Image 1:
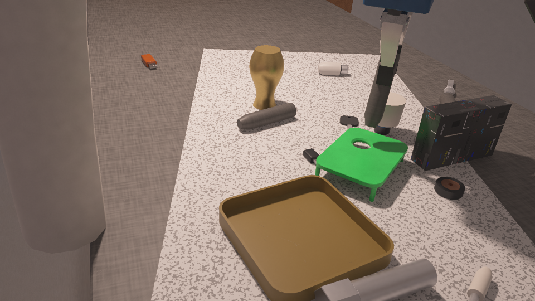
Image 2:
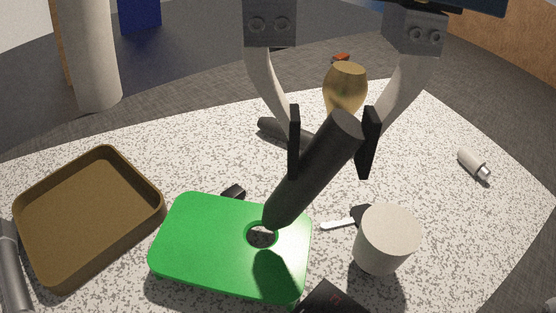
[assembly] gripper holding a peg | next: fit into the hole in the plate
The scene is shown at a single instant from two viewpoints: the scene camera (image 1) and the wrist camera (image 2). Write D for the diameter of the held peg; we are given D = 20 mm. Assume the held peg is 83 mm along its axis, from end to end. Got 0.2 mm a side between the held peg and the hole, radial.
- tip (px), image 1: (370, 126)
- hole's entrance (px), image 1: (361, 143)
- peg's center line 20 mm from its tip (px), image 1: (375, 109)
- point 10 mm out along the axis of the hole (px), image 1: (363, 135)
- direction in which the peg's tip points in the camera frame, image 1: [-0.22, 0.96, 0.19]
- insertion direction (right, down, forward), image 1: [-0.05, 0.85, 0.52]
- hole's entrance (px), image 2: (260, 234)
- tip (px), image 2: (270, 222)
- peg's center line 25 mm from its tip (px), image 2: (289, 199)
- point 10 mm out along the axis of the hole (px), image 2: (261, 225)
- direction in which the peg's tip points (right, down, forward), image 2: [-0.44, 0.66, 0.60]
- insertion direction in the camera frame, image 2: [-0.07, 0.76, 0.65]
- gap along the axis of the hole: 20.4 mm
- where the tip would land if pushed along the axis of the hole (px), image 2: (268, 240)
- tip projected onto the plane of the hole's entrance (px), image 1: (367, 142)
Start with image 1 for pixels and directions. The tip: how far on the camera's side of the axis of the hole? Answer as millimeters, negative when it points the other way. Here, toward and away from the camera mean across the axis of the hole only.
-4.9
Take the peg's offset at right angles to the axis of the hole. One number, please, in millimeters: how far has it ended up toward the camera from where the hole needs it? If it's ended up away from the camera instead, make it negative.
-4.9 mm
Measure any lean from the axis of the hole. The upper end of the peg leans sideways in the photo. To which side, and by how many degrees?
Right, 4°
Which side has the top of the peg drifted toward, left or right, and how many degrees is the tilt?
Right, 4°
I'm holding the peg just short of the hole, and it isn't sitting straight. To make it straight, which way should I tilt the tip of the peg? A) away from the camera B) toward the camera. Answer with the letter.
A
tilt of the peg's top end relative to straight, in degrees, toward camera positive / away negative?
-22°
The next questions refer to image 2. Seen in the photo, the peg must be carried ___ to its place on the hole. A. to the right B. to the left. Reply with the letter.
B
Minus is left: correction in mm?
-5.7 mm
